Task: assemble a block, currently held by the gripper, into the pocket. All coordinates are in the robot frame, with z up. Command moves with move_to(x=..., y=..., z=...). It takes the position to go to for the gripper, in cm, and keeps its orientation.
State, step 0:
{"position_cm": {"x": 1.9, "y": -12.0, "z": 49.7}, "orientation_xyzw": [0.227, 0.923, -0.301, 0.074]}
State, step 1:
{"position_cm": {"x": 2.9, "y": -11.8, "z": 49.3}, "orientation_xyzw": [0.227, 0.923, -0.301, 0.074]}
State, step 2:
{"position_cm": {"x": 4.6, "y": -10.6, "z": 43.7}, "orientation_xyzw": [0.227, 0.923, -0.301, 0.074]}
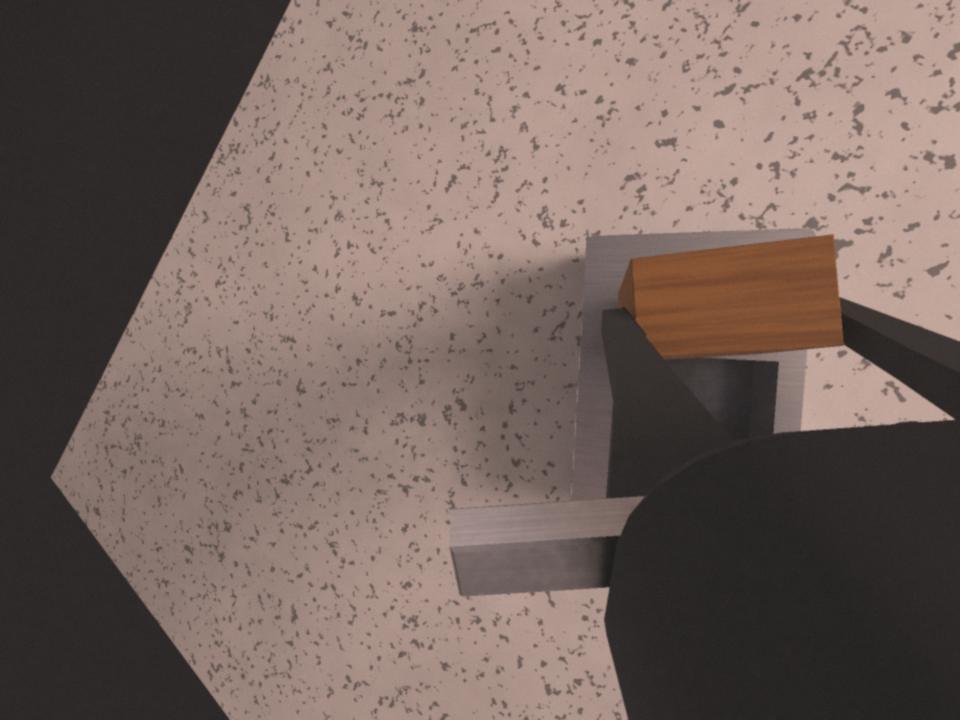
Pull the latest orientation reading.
[0.227, 0.923, -0.301, 0.074]
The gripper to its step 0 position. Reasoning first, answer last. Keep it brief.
Now at {"x": 4.6, "y": -10.6, "z": 43.7}
Move by {"x": -2.7, "y": -1.4, "z": 6.0}
x: 4.6 - 2.7 = 1.9
y: -10.6 - 1.4 = -12.0
z: 43.7 + 6.0 = 49.7
Answer: move_to(x=1.9, y=-12.0, z=49.7)
